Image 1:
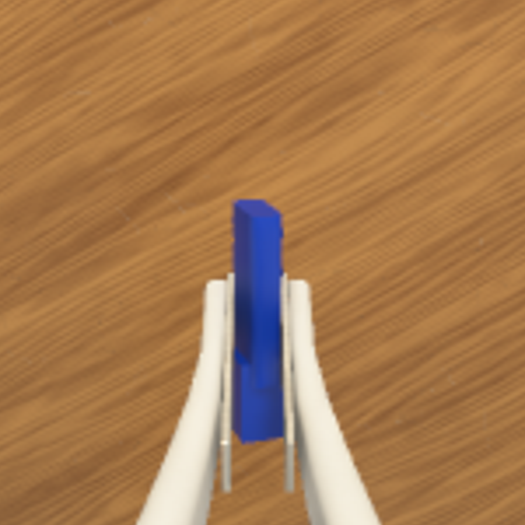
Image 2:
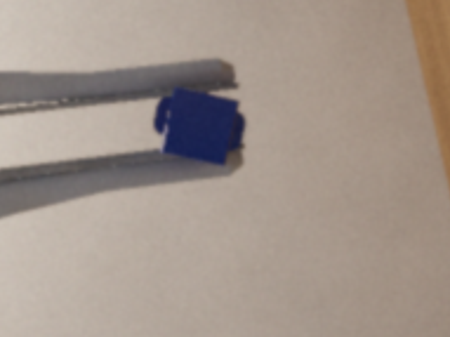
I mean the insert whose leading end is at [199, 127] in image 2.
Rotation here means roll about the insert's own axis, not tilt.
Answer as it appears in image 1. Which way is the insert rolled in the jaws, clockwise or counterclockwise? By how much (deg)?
counterclockwise, 18.5°
